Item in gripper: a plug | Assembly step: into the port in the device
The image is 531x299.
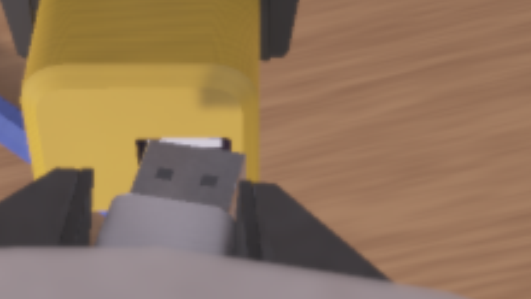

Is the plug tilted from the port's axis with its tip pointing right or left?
right

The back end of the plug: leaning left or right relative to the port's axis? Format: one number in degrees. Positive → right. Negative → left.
-11

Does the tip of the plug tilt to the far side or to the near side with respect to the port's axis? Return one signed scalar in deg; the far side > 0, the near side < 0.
-1

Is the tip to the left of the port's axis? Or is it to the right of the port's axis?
right

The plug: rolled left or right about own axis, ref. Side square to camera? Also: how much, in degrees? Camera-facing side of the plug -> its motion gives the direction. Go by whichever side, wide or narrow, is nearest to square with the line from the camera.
13° left

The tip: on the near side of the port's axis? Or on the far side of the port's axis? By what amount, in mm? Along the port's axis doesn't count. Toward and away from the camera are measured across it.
7.7 mm to the near side

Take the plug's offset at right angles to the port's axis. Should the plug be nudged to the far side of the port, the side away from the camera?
Yes

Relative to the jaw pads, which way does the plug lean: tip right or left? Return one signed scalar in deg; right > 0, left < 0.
11
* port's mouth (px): (184, 152)
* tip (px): (197, 158)
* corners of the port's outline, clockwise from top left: (135, 138), (231, 137), (232, 165), (137, 166)
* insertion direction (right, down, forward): [0.02, -0.68, 0.73]
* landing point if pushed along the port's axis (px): (200, 108)
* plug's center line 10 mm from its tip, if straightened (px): (194, 217)
